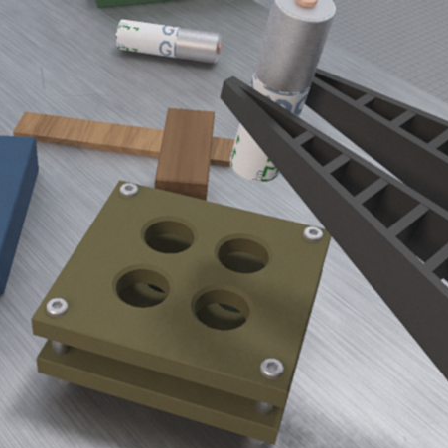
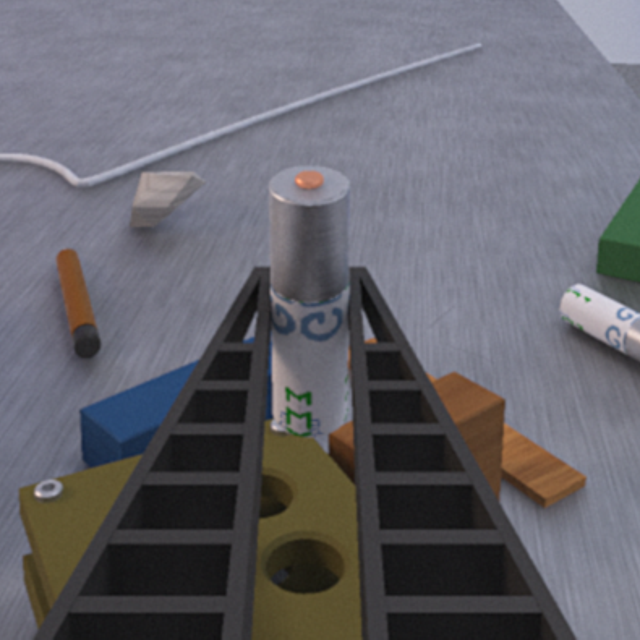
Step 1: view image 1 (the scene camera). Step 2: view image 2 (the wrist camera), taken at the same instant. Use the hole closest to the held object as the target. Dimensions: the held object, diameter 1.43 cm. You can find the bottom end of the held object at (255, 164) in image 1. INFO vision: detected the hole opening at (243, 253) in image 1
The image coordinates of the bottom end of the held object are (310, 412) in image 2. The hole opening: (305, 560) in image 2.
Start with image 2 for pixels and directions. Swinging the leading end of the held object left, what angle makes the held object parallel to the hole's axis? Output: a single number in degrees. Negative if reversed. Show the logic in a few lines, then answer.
Leading end at (310, 412)
50 mm back along its center line: (309, 183)
If it were straight, that would be at (313, 165)
The difference has a component of 3.6 px left
At about 5.59 px/mm, that's 3.6 / 5.59 = 0.6 mm
Its top leans asin(0.6 / 50) = 1° that way, so its leading end points right
=> 1
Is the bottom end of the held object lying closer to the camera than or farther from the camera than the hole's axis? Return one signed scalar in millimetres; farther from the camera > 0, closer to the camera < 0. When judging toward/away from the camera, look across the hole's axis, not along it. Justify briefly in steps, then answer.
Image 2: leading end at (310, 412), hole at (305, 560)
Image 1: leading end at (255, 164), hole at (243, 253)
Let g be the gap along the axis, d the offset away from image 2's camera, and s the offset to the right in image 2
s ≈ 0.6 mm
In image 2 it looks 25.6 mm out along the axis: 0.77 g + 0.63 d = 25.6
In image 1 it looks -0.3 mm across the axis (right is positive): -0.81 d + 0.58 s = -0.3
Solving: g = 32.6 mm, d = 0.8 mm
=> 0.8
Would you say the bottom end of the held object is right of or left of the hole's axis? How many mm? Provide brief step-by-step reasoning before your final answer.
Leading end at (310, 412), hole at (305, 560)
Gap along the axis ≈ 32.4 mm
Pushed straight in, it lands at (308, 558)
Its miss has a component of 3.0 px right
Scale that way ≈ 5.01 px/mm
Offset = 3.0 / 5.01 = 0.6 mm
=> 0.6 mm right
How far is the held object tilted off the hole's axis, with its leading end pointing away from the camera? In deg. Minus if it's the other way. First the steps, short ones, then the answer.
If it were straight, the held object would be seen about 58° from end-on
It's seen about 49° from end-on
Its top leans 58 - 49 = 9° closer to the camera, so its leading end points farther from the camera
=> 9
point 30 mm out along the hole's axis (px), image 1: (255, 173)
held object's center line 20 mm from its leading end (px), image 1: (273, 107)
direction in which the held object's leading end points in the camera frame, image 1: [-0.13, 0.63, 0.77]
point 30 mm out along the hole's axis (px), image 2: (307, 425)
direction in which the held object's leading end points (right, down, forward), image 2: [0.00, 0.93, 0.36]
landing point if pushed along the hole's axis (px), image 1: (243, 250)
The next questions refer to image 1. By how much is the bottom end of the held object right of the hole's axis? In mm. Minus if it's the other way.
-0.3
